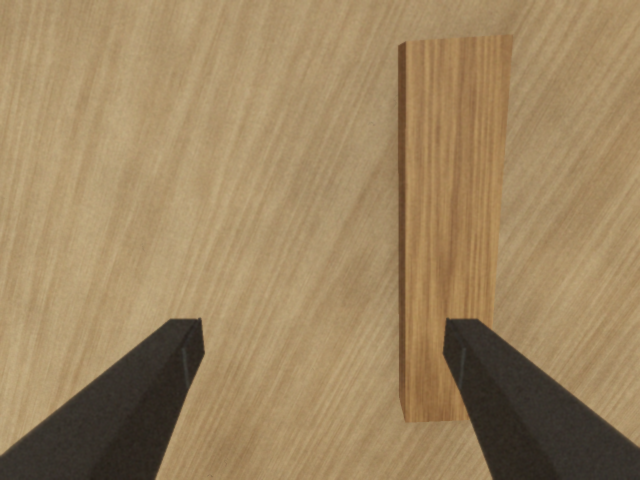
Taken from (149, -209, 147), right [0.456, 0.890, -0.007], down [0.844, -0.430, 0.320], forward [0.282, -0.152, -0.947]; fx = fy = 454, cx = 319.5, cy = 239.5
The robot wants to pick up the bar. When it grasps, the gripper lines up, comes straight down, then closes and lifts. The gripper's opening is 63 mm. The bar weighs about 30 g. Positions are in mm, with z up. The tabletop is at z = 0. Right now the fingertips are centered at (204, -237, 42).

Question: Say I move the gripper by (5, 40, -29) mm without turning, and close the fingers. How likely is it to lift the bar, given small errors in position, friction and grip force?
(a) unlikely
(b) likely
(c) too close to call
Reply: c
